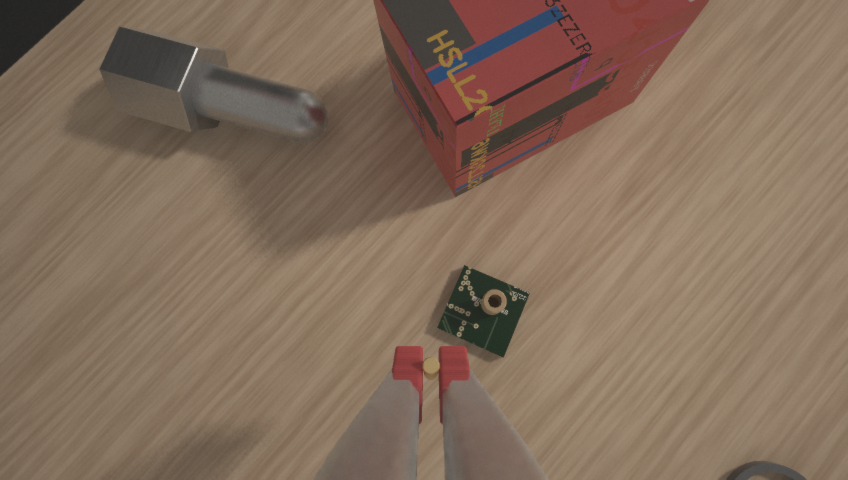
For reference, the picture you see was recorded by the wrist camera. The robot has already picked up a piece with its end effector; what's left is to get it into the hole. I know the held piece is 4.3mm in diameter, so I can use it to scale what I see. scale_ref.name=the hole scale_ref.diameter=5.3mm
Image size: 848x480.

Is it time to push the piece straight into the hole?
Not yet. Tilt the piece's rear end 2° to the left and 6° toward the bottom of the picture, pivoting on its tip. Shift the piece 24 mm to the right and 25 mm toward the top of the picture. Then push it straight in.
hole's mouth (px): [494, 301]
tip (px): [430, 372]
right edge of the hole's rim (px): [501, 301]
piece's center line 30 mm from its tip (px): [430, 366]
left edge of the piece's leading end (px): [423, 372]
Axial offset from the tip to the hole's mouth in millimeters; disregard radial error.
Unclear when looking along the axis: roughly 29 to 51 mm. A look from the side would settle it.
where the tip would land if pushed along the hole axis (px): [435, 366]
